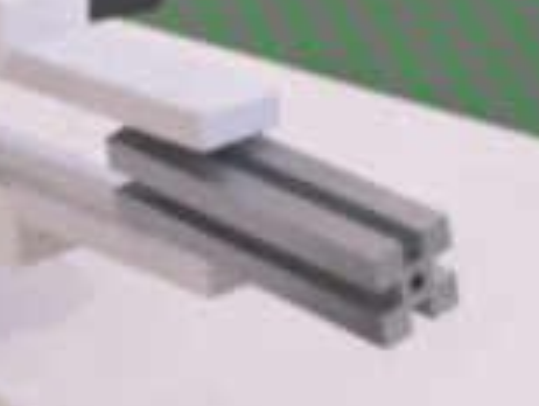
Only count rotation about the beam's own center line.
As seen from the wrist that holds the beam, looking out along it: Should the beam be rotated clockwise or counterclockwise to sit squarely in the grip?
counterclockwise

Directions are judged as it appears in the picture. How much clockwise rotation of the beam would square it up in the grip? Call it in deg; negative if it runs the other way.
10
